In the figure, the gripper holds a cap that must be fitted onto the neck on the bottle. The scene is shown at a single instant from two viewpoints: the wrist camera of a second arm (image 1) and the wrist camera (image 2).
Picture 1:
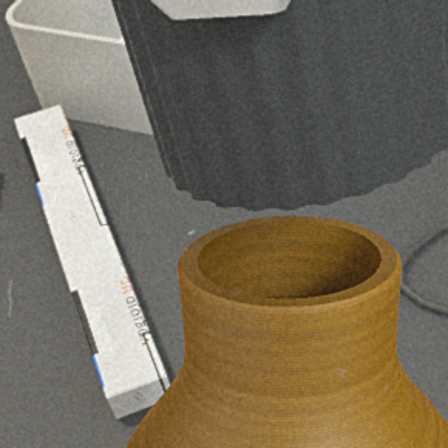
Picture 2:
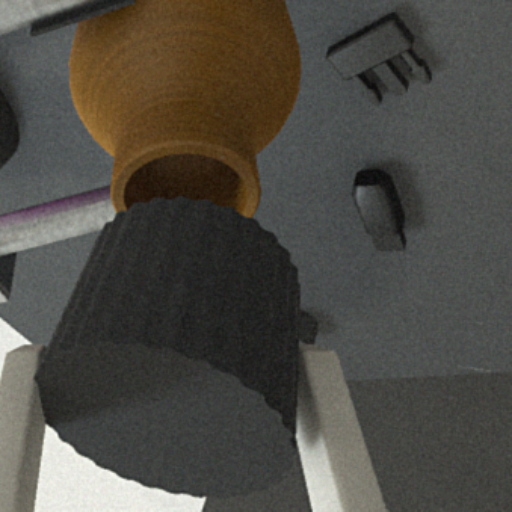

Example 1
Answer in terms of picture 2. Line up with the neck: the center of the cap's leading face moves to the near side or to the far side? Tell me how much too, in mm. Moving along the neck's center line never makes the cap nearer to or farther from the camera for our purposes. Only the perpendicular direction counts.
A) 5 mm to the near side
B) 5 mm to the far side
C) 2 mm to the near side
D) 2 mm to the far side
C

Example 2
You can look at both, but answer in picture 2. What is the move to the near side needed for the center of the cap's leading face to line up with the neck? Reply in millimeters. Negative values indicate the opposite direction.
2

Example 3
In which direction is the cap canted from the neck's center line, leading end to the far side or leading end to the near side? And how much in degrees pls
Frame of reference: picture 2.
7 degrees to the far side

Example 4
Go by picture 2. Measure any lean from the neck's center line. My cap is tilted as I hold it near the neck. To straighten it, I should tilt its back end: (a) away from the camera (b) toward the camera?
a

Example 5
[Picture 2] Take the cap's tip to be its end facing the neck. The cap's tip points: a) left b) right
b

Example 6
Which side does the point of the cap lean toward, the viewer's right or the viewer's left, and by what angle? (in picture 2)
The viewer's right, 11°
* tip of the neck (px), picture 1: (289, 256)
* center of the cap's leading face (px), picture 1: (310, 129)
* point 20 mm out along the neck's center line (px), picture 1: (286, 56)
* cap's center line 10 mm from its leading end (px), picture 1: (291, 25)
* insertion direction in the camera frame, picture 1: [0.01, 0.84, 0.54]
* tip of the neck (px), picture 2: (184, 199)
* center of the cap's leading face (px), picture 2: (192, 277)
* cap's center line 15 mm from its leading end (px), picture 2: (170, 370)
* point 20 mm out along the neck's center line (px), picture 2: (186, 312)
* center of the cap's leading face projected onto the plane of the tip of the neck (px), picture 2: (191, 208)
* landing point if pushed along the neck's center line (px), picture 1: (310, 254)

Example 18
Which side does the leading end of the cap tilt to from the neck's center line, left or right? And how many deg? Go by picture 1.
9 degrees right

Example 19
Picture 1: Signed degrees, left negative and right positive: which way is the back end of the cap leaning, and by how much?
-9°
